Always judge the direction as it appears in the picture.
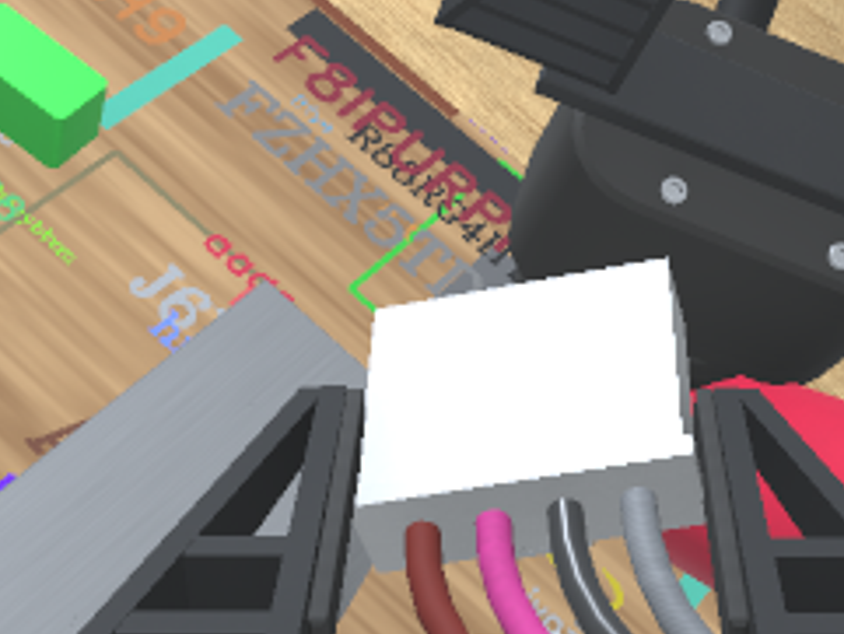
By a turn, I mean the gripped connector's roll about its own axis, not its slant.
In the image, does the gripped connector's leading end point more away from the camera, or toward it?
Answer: Away
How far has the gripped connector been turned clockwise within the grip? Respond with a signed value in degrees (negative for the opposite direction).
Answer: -14
